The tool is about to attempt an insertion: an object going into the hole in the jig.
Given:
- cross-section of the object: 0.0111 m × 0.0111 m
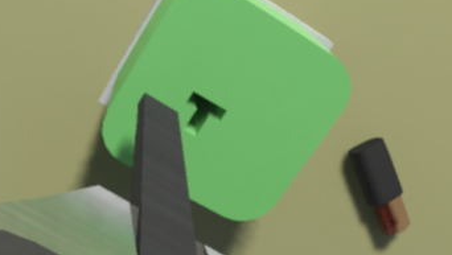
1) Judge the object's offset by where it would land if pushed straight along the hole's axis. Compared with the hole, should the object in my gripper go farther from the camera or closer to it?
It should go farther from the camera.

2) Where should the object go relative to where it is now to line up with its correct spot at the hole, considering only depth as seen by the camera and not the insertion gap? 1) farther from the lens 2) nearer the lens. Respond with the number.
1

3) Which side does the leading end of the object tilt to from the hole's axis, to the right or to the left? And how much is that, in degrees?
Left, 1.3°
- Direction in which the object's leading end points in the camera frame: [-0.04, -0.46, 0.88]
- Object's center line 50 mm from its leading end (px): (151, 192)
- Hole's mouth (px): (199, 116)
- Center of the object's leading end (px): (151, 118)
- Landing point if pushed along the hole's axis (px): (151, 108)

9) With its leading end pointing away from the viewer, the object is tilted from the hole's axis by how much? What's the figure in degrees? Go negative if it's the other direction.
0.6
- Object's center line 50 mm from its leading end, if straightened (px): (145, 194)

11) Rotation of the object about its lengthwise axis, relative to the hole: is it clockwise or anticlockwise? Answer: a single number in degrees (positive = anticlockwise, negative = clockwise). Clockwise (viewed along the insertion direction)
-2.2

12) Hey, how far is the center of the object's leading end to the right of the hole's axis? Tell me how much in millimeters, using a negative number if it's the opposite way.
-14

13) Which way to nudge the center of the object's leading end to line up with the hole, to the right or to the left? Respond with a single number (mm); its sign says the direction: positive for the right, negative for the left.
14
